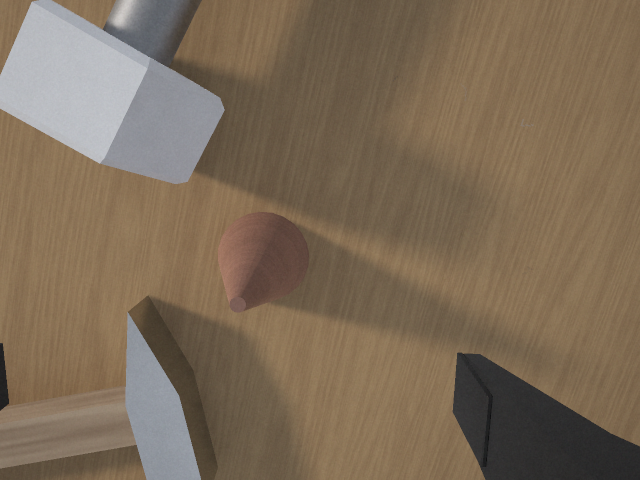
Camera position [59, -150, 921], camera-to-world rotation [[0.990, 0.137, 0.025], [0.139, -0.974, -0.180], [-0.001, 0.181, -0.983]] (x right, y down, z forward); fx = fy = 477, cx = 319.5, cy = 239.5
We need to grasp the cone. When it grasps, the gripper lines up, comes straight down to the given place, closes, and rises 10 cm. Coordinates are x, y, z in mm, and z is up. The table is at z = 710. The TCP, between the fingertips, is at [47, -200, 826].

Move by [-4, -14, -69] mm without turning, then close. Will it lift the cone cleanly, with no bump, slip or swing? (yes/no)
no
